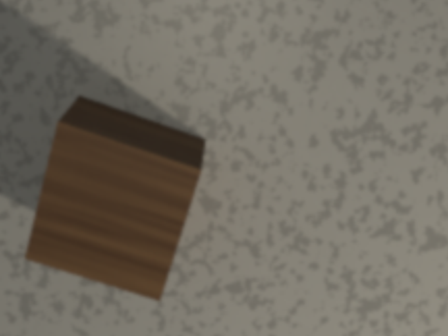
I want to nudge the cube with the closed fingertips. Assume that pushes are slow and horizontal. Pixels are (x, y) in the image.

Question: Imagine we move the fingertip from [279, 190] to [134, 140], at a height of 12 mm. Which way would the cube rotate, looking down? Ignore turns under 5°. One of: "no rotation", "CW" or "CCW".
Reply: CCW
